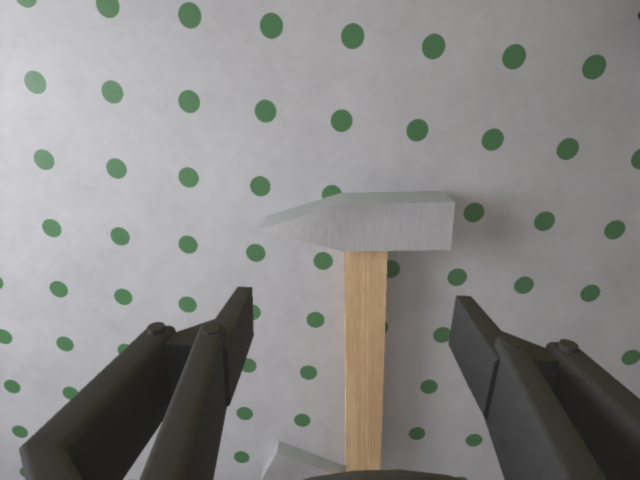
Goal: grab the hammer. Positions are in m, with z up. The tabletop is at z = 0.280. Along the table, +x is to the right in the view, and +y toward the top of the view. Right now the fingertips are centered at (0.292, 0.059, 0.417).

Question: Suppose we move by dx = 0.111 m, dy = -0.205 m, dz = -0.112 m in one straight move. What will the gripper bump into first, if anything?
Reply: Nothing

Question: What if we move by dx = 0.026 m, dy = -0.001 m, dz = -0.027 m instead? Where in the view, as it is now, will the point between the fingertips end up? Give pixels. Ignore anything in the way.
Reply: (411, 285)

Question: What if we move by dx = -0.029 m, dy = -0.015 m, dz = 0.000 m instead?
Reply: (273, 349)

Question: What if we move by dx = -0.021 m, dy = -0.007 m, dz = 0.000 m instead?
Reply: (293, 333)
